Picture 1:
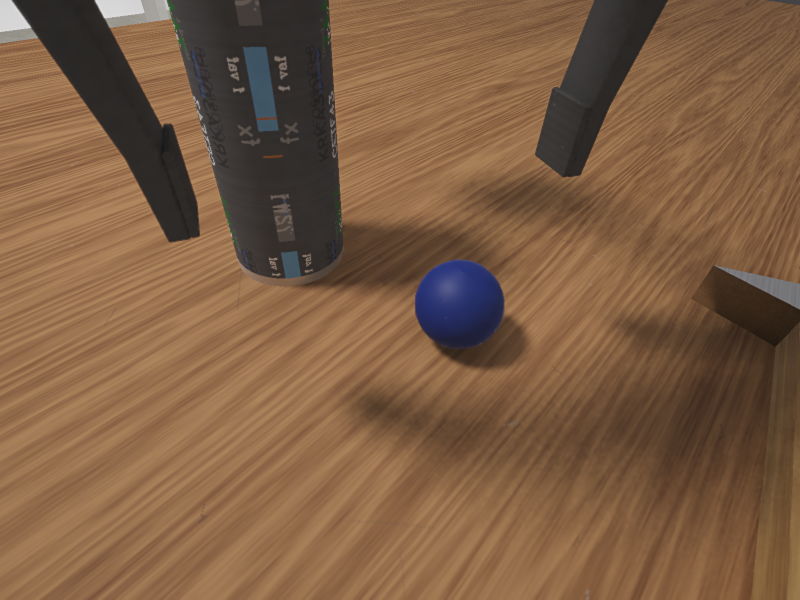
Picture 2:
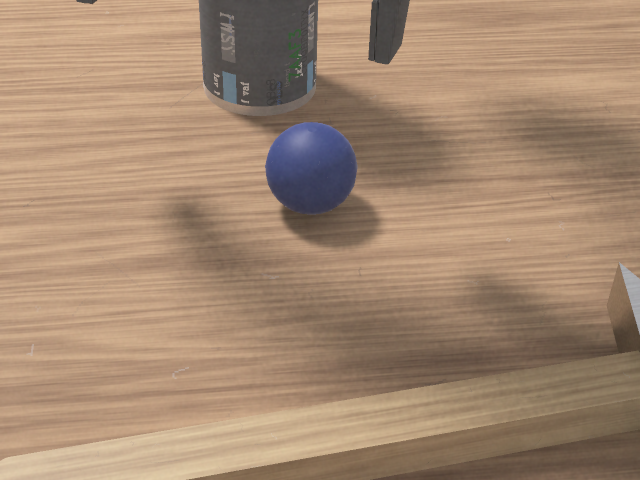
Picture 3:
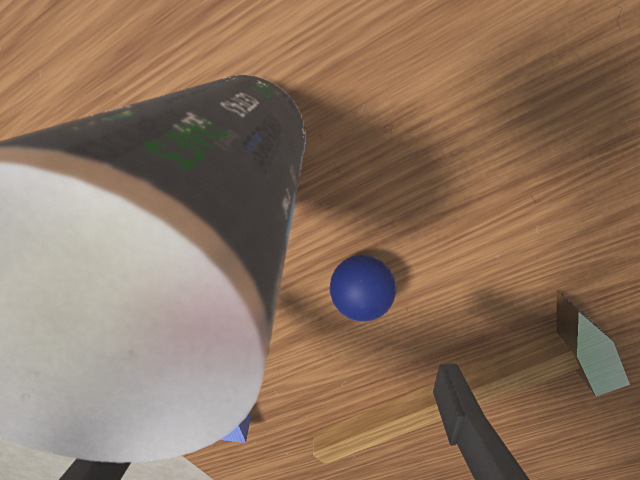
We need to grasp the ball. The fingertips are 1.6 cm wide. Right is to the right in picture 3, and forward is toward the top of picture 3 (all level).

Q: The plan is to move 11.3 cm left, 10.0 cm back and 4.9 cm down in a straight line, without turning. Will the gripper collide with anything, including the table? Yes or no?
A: Yes
